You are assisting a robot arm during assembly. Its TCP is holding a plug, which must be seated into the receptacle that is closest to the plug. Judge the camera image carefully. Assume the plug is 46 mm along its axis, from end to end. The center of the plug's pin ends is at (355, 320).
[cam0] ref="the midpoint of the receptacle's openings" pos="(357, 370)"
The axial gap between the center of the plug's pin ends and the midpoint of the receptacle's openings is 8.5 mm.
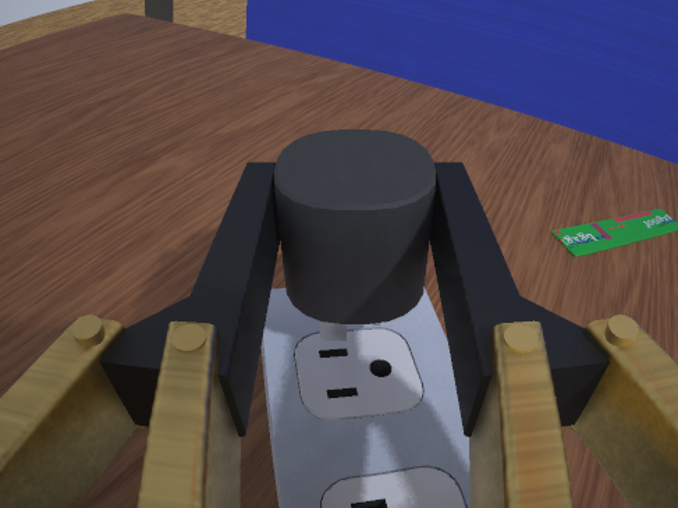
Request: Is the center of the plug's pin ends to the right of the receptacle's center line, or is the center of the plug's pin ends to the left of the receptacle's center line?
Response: left
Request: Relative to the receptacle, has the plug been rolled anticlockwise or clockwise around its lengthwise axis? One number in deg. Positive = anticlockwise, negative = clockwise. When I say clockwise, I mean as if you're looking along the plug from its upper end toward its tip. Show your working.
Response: Across its tip, its midline runs from (322, 320) to (387, 320)
Matched to the receptacle, that would run from (322, 324) to (386, 315)
So it's rolled about 11° clockwise
=> -11
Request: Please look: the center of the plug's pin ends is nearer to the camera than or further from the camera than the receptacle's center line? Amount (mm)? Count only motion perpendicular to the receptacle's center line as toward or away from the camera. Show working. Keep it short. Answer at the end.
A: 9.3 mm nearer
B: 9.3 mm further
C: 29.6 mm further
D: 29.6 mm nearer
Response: Tip at (355, 320), receptacle at (357, 370)
Gap along the axis ≈ 8.5 mm
Pushed straight in, it lands at (351, 341)
Its miss has a component of 27.5 px further from the camera
Scale that way ≈ 2.96 px/mm
Offset = 27.5 / 2.96 = 9.3 mm
=> B
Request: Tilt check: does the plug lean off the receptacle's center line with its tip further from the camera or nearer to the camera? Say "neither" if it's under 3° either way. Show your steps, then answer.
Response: If it were straight, the plug would be seen about 43° from end-on
It's seen about 42° from end-on
Its upper end leans 43 - 42 = 1° nearer to the camera, so its tip points further from the camera
=> neither
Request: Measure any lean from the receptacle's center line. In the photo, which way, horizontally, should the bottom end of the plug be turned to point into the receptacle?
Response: Left
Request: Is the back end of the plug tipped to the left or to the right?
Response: left
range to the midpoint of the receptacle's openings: 13.1 cm
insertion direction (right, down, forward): [-0.10, 0.87, 0.49]
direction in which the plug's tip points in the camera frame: [0.00, 0.86, 0.51]
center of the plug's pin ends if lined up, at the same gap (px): (361, 349)
